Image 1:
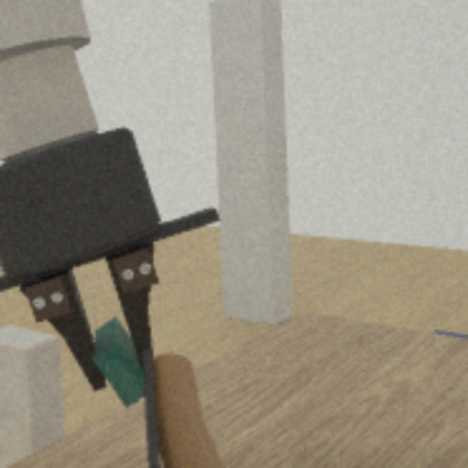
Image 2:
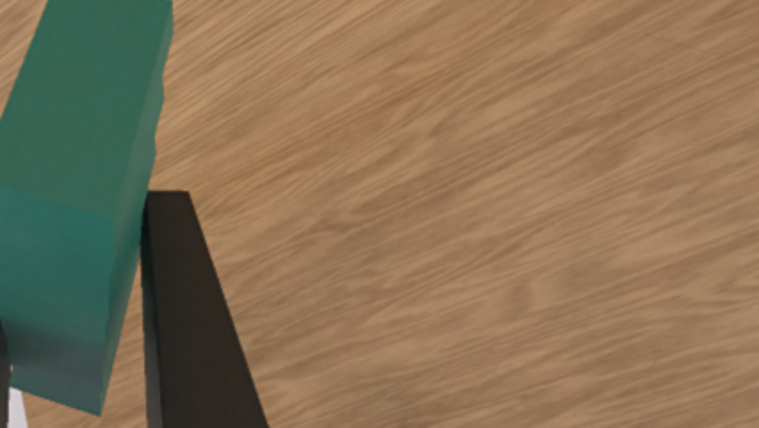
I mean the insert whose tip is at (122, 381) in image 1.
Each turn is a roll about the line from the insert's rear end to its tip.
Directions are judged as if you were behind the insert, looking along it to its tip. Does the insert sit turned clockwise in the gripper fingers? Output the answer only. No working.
Yes

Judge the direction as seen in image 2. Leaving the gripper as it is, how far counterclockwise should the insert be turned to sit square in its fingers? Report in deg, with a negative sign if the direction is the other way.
+16

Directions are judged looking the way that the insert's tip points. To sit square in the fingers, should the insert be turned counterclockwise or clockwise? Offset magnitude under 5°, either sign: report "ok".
Counterclockwise
